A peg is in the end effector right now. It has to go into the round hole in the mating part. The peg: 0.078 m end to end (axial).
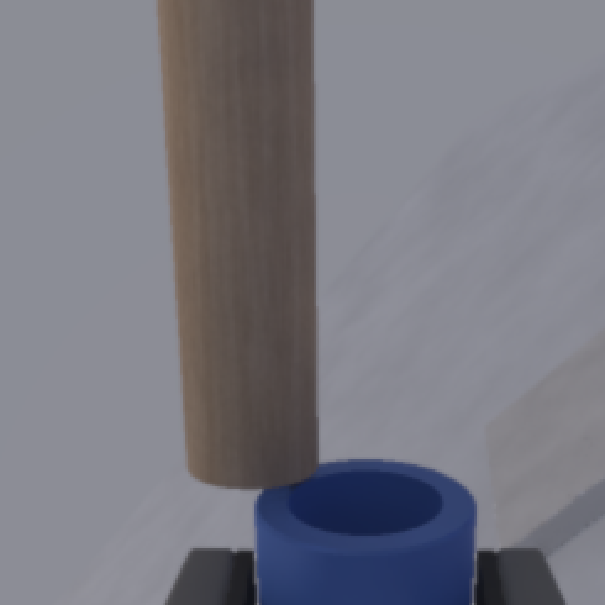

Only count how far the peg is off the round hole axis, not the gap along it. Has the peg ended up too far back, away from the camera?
Yes
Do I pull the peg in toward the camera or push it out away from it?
Pull it in toward the camera, 8.9 mm.
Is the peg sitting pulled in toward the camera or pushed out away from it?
Pushed out away from the camera, 8.9 mm.
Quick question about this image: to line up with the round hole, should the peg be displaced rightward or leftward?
It should be displaced rightward.
